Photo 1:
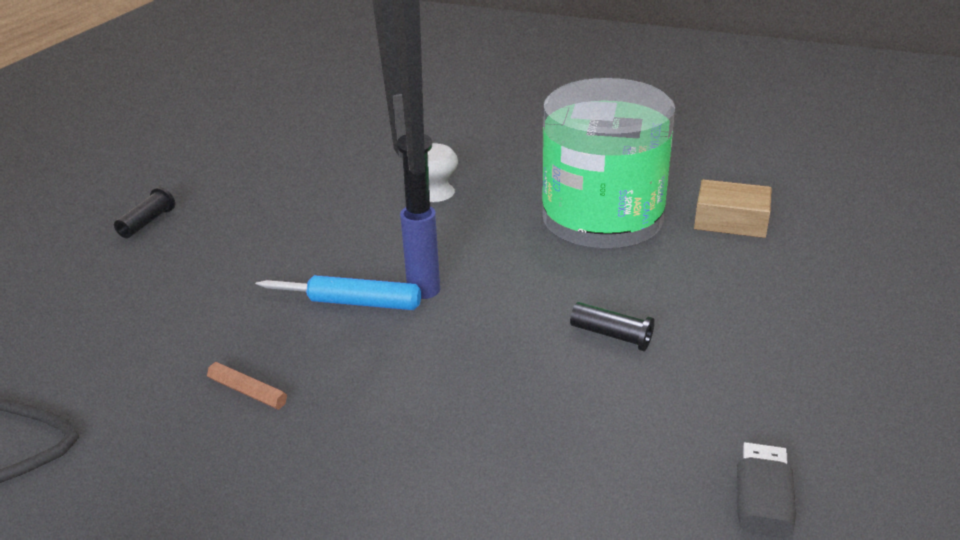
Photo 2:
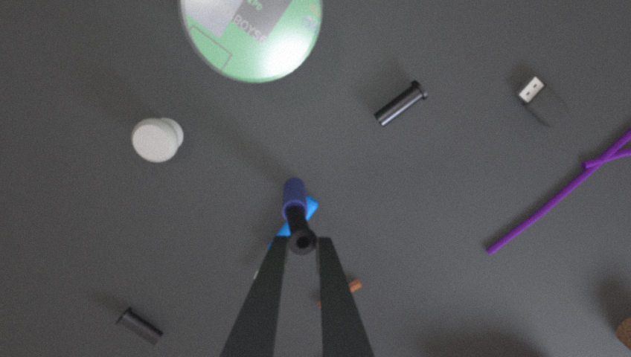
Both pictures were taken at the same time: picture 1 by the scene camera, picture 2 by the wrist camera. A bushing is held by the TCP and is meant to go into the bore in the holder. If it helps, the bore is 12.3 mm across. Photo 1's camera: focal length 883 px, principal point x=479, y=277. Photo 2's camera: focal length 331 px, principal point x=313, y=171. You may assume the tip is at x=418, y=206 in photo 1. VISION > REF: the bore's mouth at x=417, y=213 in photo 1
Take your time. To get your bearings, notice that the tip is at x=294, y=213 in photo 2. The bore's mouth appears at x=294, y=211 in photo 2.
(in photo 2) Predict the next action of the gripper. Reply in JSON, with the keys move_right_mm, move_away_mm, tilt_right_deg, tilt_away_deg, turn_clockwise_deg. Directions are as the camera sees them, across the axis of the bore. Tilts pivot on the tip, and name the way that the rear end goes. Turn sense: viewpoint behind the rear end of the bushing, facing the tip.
{"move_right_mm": -0.1, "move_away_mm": 0.4, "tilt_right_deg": -6, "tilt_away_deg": -1, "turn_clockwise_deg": 0}
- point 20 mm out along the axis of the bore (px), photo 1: x=414, y=171
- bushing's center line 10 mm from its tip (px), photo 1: x=417, y=187
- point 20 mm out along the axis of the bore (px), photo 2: x=295, y=227
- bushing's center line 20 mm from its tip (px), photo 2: x=299, y=230
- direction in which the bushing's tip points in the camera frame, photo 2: [-0.17, -0.32, 0.93]
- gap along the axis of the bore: 3.1 mm
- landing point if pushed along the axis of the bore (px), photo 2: x=294, y=211
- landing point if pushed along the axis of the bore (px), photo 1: x=418, y=212
